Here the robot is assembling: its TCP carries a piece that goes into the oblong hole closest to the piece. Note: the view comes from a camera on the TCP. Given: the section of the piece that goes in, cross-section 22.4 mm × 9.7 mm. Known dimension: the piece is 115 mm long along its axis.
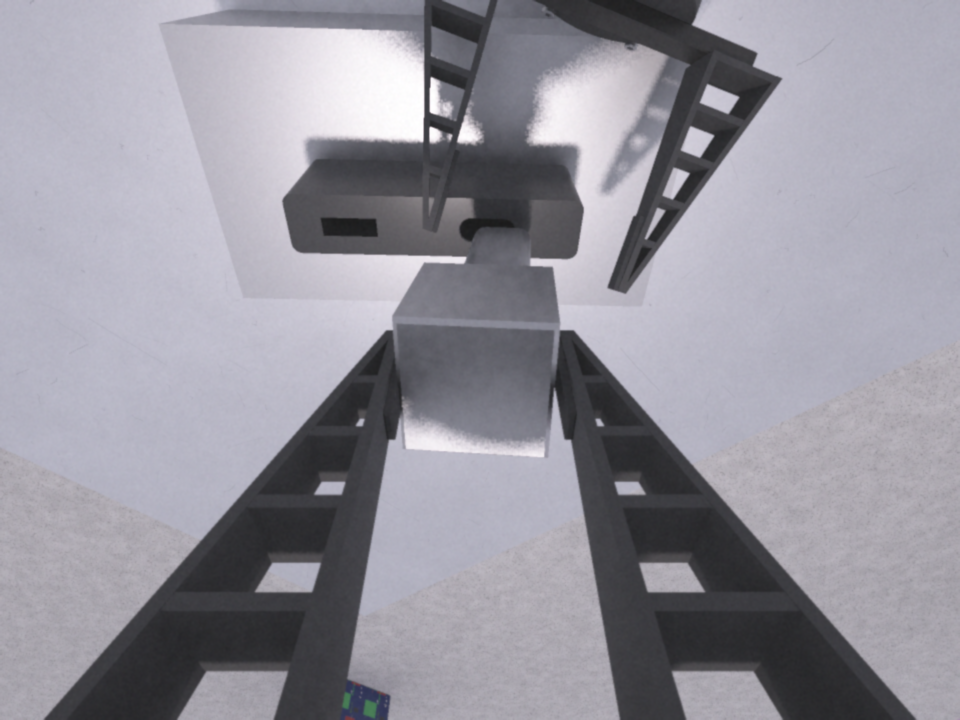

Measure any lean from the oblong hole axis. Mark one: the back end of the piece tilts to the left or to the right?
left
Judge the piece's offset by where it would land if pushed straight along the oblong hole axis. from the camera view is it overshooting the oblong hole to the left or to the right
to the right
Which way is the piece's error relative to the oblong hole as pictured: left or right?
Right
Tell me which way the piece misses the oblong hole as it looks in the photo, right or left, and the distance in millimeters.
Right, 5.8 millimeters
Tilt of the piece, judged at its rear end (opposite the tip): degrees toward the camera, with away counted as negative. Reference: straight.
10°
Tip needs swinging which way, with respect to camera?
Toward the camera.
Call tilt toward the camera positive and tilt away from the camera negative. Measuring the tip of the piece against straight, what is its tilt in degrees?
-10°
